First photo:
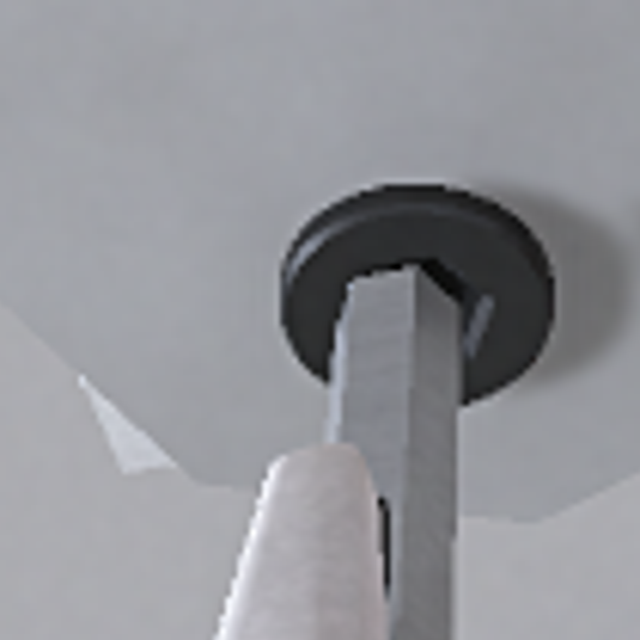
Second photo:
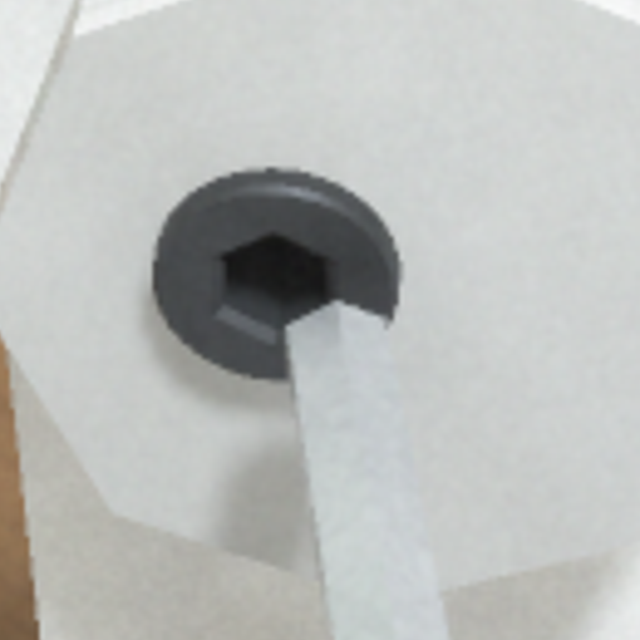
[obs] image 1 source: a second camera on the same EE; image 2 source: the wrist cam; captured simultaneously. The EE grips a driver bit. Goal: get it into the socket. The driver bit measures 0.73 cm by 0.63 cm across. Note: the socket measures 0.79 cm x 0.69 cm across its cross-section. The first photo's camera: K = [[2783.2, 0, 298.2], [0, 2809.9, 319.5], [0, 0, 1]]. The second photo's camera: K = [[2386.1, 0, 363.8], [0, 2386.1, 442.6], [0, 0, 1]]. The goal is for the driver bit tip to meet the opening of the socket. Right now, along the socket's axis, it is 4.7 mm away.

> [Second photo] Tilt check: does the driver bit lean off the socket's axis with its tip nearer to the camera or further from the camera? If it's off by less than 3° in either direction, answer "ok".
ok
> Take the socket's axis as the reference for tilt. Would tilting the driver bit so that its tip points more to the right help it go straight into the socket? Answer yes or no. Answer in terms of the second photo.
yes
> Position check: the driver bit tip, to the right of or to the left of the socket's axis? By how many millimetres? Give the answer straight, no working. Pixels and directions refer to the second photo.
4.2 mm right
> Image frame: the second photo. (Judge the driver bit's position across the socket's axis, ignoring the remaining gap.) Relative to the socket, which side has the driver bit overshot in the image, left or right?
Right
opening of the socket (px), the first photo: (416, 315)
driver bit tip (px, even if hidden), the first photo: (398, 316)
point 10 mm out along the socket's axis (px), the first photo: (412, 434)
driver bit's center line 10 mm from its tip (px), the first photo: (392, 414)
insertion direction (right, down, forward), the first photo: [0.05, -0.66, 0.75]
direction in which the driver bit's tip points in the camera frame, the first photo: [0.06, -0.52, 0.85]
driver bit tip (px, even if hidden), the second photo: (335, 339)
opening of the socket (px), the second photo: (275, 290)
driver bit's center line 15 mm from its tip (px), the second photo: (364, 505)
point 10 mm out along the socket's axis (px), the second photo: (262, 389)
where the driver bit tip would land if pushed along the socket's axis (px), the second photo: (339, 294)
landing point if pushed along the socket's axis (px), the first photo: (400, 261)
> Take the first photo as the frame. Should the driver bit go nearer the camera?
No
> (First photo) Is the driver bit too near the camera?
Yes
